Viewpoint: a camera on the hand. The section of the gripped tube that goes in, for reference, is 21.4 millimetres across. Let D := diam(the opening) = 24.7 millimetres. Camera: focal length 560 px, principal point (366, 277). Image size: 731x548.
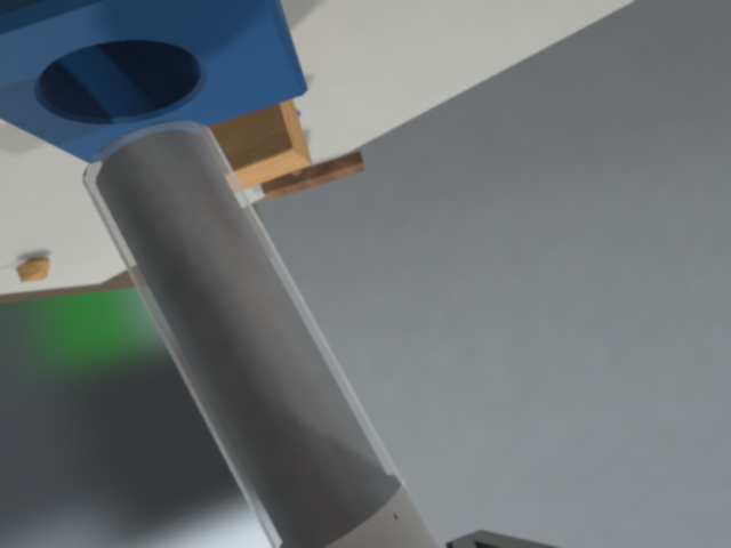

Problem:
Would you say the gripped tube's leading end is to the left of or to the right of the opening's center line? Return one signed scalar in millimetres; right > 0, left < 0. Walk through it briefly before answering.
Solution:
Tip at (148, 155), opening at (126, 87)
Gap along the axis ≈ 12.0 mm
Pushed straight in, it lands at (128, 86)
Its miss has a component of 2.5 px right
Scale that way ≈ 6.51 px/mm
Offset = 2.5 / 6.51 = 0.4 mm
Answer: 0.4
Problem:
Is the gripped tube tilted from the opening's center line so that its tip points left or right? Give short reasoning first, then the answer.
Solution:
Tip at (148, 155)
50 mm back along its center line: (296, 433)
If it were straight, that would be at (234, 459)
The difference has a component of 65.7 px right
At about 6.74 px/mm, that's 65.7 / 6.74 = 9.7 mm
Its rear end leans asin(9.7 / 50) = 11° that way, so its tip points left
Answer: Left
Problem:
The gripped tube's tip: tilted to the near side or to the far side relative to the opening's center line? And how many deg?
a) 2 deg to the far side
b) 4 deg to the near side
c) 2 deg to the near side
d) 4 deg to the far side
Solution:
d
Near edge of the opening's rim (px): (113, 44)
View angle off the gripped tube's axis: 65 deg
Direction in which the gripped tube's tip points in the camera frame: [-0.49, -0.87, 0.09]
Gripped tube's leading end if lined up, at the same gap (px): (145, 156)
